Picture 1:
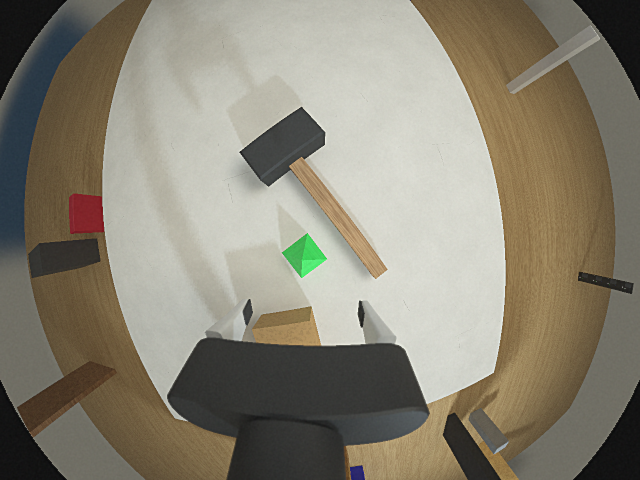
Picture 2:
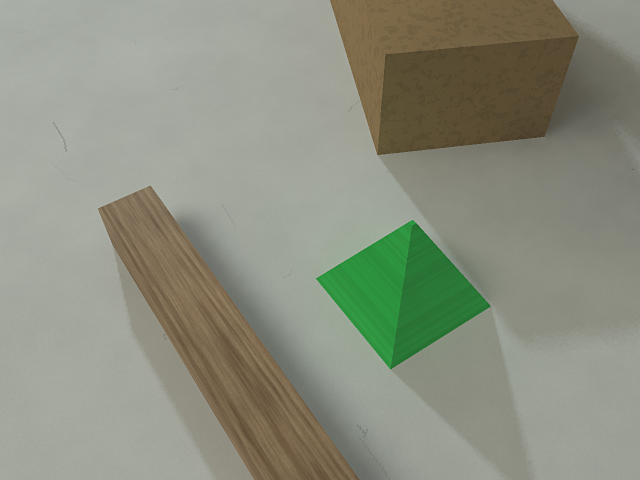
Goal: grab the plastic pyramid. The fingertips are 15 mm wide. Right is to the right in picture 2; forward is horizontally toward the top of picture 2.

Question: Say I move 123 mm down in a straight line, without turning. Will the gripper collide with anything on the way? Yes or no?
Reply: No
